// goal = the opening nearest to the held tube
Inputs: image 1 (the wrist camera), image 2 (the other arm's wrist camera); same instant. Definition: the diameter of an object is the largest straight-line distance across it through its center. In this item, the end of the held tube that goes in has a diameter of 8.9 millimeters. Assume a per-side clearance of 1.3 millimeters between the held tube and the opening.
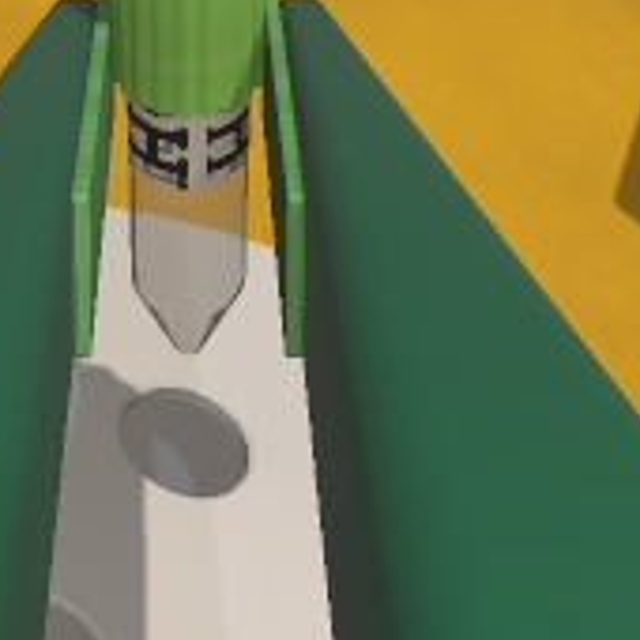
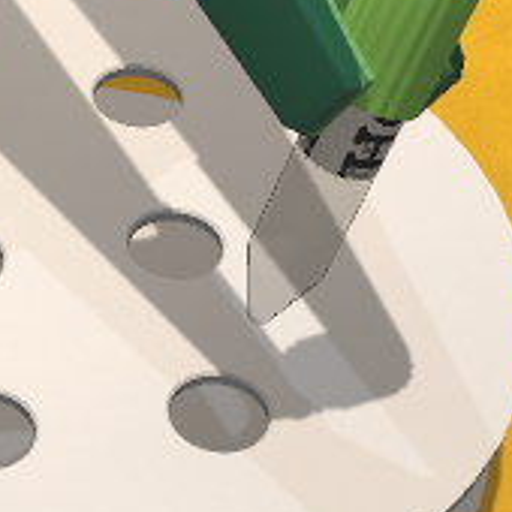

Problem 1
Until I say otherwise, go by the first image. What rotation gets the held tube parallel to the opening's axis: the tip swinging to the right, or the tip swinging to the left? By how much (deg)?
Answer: Left, 17.2°

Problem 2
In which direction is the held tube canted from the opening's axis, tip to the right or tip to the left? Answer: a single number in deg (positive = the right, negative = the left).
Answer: 17.2

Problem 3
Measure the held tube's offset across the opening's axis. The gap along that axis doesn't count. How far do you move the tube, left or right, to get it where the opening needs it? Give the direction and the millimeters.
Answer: 3.3 mm right

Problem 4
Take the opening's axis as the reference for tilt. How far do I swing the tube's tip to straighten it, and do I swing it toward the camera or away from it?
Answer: 7.0°, toward the camera

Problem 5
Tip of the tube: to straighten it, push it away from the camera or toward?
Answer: Toward

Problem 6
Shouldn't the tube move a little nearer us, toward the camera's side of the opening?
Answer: No
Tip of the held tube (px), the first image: (188, 344)
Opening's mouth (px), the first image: (186, 438)
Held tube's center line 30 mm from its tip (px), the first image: (188, 59)
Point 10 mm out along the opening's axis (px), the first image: (225, 361)
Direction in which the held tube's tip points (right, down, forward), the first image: [0.00, 0.80, 0.60]
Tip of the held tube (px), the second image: (256, 318)
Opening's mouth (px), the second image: (219, 411)
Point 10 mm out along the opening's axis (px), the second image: (232, 351)
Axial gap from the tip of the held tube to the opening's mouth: 0.0121 m
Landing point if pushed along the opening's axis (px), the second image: (240, 391)
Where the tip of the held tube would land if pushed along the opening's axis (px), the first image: (142, 439)
